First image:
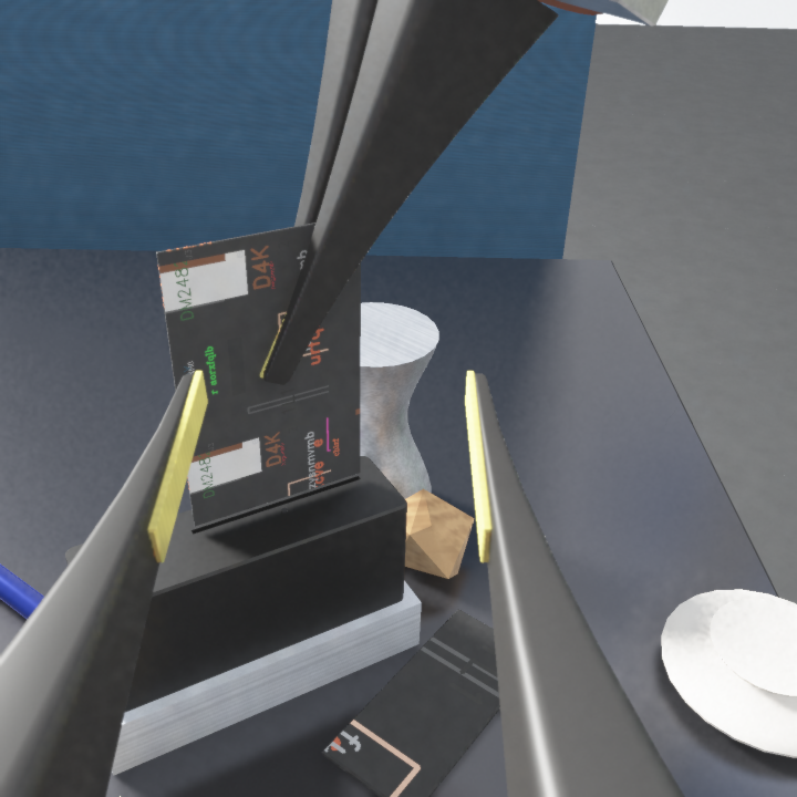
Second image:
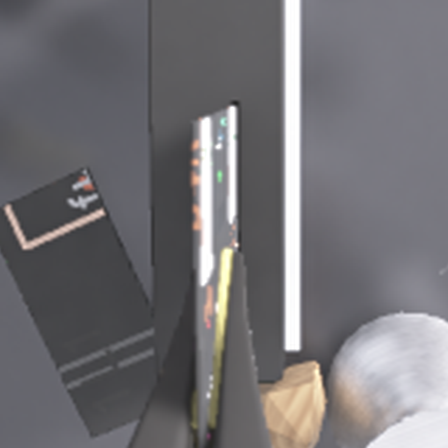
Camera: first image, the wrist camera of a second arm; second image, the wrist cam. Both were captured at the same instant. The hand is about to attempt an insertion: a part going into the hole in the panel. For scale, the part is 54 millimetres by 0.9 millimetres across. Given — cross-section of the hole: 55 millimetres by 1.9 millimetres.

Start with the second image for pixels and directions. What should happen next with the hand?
It's lined up and straight, so guide it straight in.
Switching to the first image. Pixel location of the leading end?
(280, 498)
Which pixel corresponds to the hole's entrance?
(279, 503)
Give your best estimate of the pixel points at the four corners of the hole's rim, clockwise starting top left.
(192, 529), (357, 476), (359, 479), (194, 533)
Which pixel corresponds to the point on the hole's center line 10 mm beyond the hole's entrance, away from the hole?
(277, 478)
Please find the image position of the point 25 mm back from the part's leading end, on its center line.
(276, 431)
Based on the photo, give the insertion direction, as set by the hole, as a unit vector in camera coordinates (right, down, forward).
[-0.03, 0.83, 0.55]
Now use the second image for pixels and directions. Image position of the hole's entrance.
(235, 228)
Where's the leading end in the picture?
(235, 231)
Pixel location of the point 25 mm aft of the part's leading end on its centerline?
(228, 251)
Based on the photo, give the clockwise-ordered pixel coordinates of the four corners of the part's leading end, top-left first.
(232, 112), (236, 112), (238, 346), (234, 346)
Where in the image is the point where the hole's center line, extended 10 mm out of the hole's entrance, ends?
(233, 235)
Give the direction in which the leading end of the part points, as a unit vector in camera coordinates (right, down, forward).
[0.00, -0.20, 0.98]
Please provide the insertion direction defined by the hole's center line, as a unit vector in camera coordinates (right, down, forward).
[0.00, -0.20, 0.98]
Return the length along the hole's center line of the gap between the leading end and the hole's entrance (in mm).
2.1
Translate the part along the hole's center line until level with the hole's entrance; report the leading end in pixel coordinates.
(235, 230)
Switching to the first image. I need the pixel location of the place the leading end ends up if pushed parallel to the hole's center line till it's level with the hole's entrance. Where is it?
(280, 503)
